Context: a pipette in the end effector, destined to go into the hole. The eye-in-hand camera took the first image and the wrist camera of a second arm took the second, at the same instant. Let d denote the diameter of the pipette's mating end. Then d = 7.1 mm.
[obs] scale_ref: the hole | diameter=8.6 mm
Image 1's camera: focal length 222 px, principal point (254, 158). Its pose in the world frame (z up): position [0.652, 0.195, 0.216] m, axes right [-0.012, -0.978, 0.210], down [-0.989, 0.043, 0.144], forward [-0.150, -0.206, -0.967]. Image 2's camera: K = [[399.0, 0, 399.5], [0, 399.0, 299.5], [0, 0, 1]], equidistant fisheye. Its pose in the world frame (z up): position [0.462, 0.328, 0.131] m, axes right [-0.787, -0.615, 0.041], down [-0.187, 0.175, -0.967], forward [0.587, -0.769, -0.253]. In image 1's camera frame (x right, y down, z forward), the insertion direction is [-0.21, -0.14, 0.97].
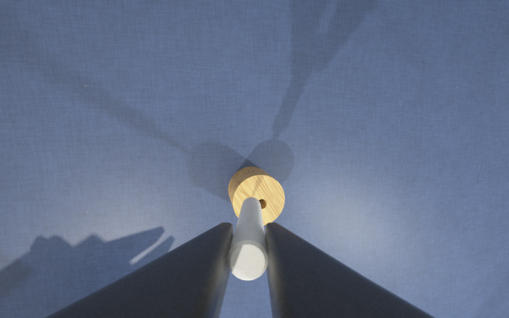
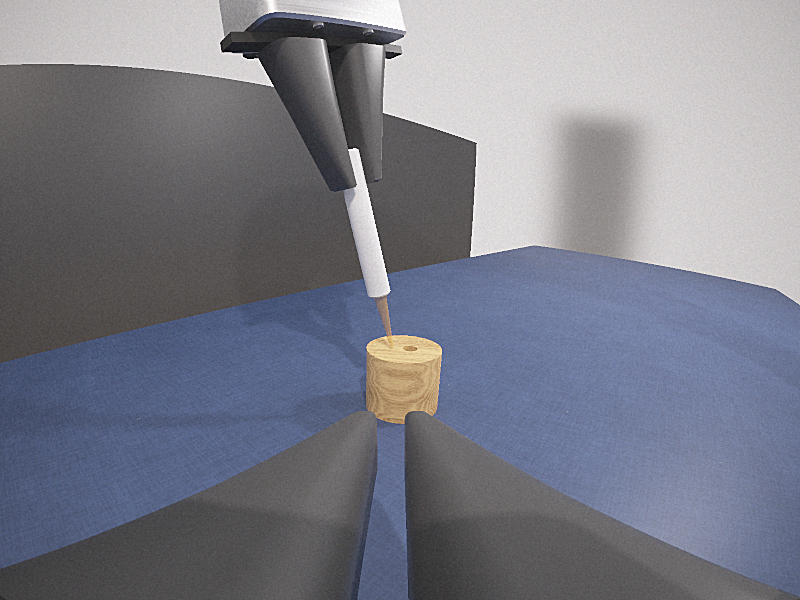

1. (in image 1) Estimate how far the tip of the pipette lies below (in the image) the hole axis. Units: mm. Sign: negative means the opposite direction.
-6.5
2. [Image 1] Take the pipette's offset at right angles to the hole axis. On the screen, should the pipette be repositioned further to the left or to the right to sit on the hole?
It should be repositioned further to the right.
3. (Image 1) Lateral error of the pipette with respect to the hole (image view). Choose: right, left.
Left
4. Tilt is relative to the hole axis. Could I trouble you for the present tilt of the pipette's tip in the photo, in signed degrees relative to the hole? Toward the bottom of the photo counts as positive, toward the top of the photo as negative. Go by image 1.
+8°
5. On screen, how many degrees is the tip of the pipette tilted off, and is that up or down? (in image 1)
8°, down
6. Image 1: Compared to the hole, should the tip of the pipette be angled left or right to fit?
Left.
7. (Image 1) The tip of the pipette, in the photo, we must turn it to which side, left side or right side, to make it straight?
left
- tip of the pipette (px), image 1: (251, 197)
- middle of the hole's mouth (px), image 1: (261, 204)
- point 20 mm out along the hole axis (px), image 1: (268, 213)
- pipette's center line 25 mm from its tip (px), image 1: (251, 203)
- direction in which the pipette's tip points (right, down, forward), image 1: [0.00, 0.00, 1.00]
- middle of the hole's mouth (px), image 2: (410, 348)
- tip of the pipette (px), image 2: (392, 347)
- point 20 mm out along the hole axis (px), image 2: (411, 315)
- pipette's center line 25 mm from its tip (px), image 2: (382, 307)
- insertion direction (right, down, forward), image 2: [-0.04, 0.97, 0.25]
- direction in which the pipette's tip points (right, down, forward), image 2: [0.21, 0.93, 0.31]
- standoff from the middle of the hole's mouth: 1.0 mm
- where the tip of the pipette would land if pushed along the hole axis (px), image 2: (392, 349)
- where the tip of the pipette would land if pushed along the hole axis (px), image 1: (251, 197)
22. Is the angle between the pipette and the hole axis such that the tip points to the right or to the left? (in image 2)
right
